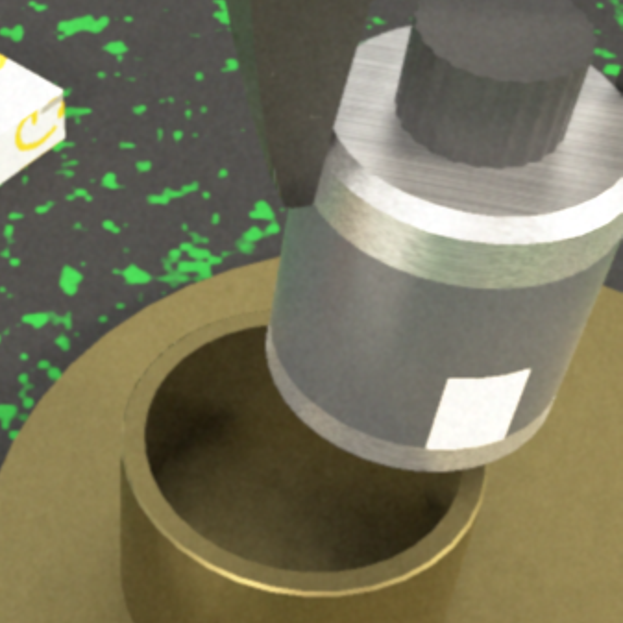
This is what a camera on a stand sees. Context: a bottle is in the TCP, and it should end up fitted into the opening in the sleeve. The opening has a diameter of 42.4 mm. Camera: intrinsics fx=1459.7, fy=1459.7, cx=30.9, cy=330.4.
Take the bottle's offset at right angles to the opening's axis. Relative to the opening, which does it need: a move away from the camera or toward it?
toward
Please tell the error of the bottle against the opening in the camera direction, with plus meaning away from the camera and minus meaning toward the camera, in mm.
+14.1 mm
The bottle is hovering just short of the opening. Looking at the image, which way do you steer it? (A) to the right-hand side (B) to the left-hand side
B
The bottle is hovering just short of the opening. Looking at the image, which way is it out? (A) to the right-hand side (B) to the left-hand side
A
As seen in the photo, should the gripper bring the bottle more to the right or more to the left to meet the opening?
It should bring it more to the left.
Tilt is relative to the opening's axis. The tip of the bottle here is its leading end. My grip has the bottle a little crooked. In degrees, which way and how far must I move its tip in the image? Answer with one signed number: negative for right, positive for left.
-2°
